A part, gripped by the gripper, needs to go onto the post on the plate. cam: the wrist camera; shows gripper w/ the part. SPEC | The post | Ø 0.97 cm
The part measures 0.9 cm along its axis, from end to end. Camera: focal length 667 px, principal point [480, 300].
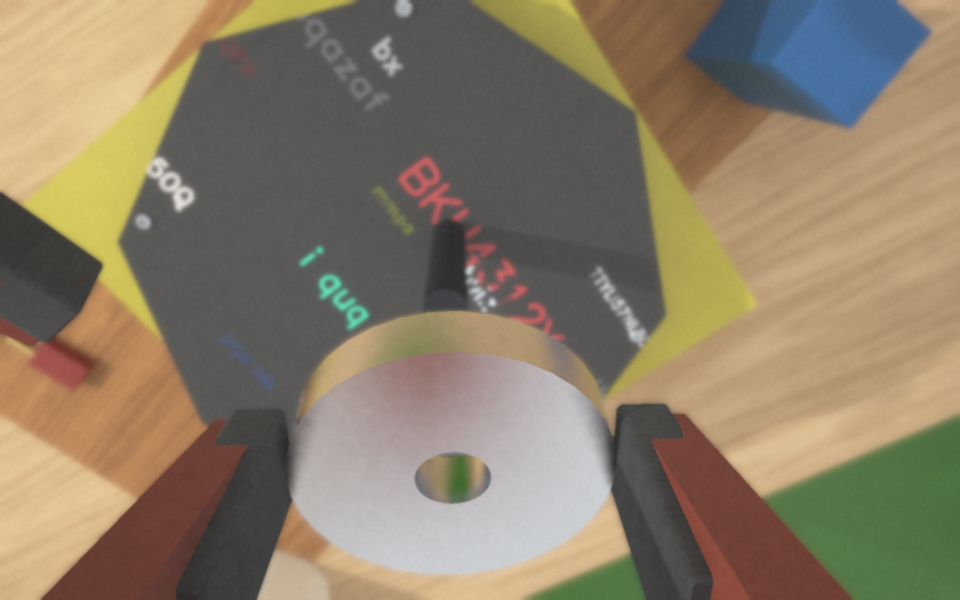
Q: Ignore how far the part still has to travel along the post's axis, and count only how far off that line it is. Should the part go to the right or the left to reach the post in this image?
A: The left
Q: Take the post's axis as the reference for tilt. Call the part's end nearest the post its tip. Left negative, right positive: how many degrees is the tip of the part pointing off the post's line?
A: -2°
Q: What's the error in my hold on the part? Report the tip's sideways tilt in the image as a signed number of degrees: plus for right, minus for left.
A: -2°
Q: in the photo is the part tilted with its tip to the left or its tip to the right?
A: left
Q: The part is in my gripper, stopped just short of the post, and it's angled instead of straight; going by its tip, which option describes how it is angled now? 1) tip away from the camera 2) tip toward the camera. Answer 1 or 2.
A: 2
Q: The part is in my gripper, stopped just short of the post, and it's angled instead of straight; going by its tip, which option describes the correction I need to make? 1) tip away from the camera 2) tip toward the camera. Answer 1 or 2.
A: 1
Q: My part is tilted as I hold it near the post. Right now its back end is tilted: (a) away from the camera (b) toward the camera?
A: a
